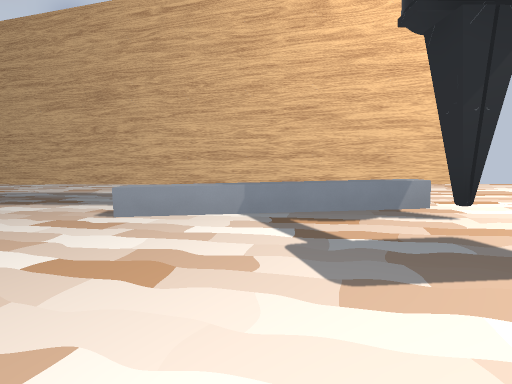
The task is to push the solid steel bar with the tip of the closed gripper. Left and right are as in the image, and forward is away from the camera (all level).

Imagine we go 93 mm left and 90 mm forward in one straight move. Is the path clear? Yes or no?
No
